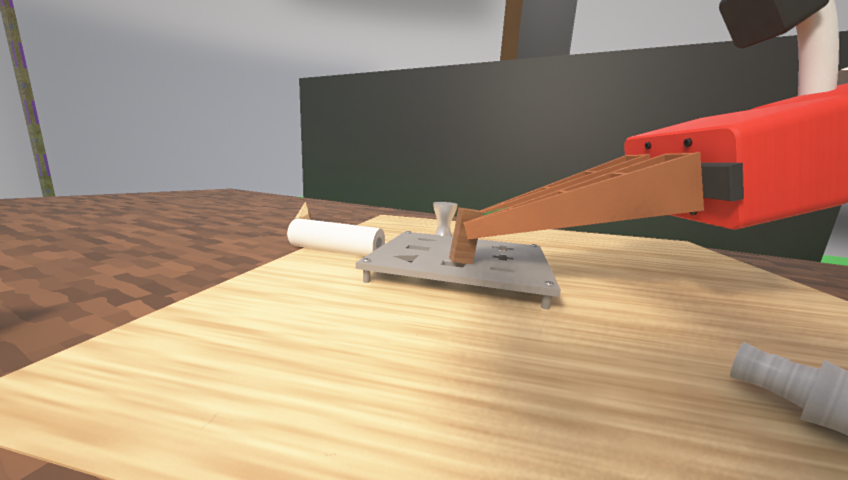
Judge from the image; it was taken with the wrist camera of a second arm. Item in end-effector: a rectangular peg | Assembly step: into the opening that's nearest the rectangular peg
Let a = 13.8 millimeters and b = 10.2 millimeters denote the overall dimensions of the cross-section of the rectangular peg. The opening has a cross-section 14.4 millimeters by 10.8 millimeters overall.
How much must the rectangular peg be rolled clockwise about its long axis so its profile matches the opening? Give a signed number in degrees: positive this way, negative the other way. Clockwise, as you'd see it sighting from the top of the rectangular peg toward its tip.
25
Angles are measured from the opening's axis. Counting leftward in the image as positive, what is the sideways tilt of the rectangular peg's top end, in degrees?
-6°
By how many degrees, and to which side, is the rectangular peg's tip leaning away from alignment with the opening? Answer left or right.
6 degrees, left
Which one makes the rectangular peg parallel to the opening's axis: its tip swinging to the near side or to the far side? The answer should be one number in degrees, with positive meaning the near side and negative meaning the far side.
-3
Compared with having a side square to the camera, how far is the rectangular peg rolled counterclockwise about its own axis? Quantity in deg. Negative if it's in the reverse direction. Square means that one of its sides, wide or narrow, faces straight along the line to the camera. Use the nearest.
21
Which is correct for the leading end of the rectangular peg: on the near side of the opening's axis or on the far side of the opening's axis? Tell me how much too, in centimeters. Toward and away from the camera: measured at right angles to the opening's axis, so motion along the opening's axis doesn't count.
Unclear from this view: probably between 0.00 cm and 1.00 cm to the far side. A closer look or another angle would help.
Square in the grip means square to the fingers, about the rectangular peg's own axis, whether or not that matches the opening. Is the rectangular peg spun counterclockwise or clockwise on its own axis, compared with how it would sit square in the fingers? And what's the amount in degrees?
Counterclockwise, 13 degrees
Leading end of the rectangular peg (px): [460, 261]
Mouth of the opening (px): [453, 263]
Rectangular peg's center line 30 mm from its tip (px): [469, 217]
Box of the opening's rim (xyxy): [441, 260, 465, 267]
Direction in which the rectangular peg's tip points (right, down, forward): [-0.17, 0.97, 0.20]
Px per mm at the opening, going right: 1.5
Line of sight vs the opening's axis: 73 degrees
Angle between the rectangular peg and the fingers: 66 degrees
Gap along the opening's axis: 0.13 cm
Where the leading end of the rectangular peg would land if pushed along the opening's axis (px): [460, 262]
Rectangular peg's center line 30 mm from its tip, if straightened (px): [464, 217]
